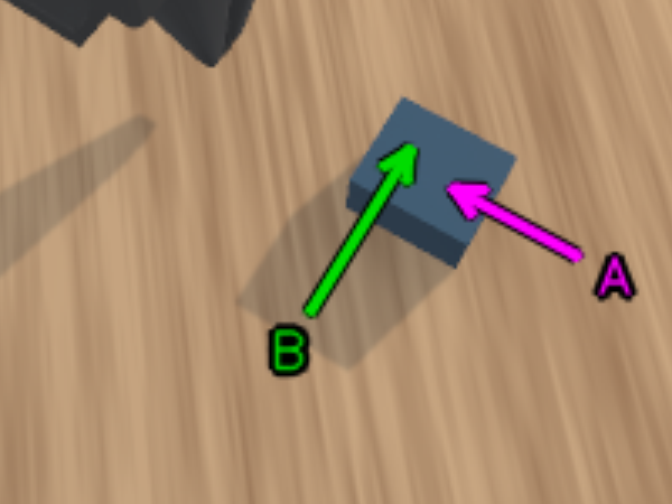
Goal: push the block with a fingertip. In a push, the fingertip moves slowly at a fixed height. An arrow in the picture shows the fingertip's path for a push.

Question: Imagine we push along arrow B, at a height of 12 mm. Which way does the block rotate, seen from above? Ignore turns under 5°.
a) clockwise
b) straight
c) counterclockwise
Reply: a
